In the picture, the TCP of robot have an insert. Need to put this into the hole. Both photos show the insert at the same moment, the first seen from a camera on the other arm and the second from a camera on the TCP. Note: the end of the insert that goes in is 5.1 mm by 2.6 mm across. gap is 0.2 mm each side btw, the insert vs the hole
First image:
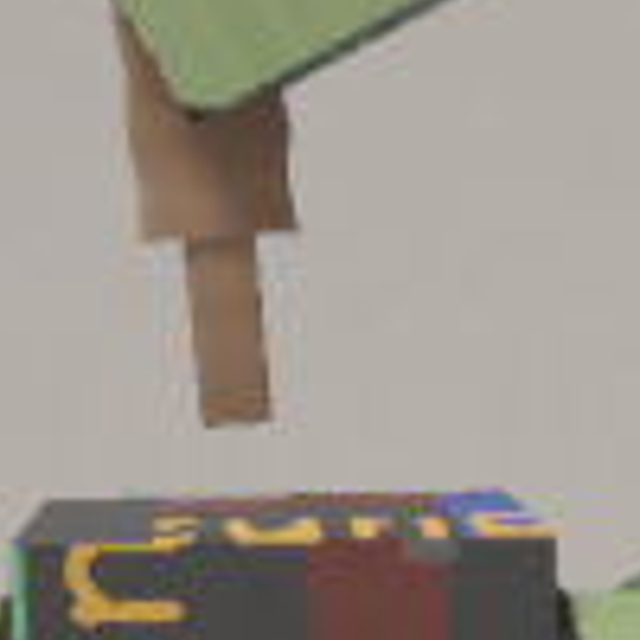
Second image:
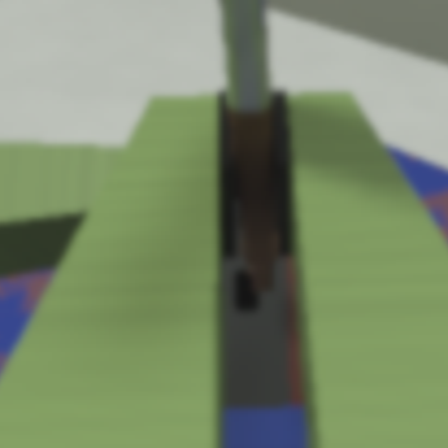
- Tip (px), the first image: x=236, y=424
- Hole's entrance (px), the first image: x=230, y=515
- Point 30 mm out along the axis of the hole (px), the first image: x=211, y=67
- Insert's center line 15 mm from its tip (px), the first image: x=215, y=204
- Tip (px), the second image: x=262, y=274
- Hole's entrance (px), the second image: x=247, y=290
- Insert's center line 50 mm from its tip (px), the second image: x=245, y=20
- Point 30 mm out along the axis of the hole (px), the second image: x=242, y=176
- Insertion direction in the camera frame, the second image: [-0.10, 0.41, 0.91]
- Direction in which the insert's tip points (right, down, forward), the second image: [-0.07, 0.46, 0.88]
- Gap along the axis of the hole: 6.3 mm
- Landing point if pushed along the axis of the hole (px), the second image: x=263, y=295
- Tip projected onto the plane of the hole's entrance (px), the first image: x=240, y=512
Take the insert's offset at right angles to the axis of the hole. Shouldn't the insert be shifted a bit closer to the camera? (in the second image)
No
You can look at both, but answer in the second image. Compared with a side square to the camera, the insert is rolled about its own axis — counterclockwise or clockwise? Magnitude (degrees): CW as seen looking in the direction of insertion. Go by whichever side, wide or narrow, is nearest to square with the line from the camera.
Unclear from this view: somewhere between 13 deg clockwise and 15 deg counterclockwise. A closer look or another angle would help.
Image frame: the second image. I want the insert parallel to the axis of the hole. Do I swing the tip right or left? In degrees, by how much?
Left, 1 deg
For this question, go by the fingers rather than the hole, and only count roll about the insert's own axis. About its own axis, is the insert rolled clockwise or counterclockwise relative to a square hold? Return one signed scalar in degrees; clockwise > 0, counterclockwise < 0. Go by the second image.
0
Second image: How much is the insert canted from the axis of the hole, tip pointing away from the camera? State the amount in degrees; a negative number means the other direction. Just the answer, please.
-3
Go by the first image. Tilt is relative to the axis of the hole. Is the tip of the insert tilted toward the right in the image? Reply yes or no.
yes
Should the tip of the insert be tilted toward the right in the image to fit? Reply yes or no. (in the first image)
no
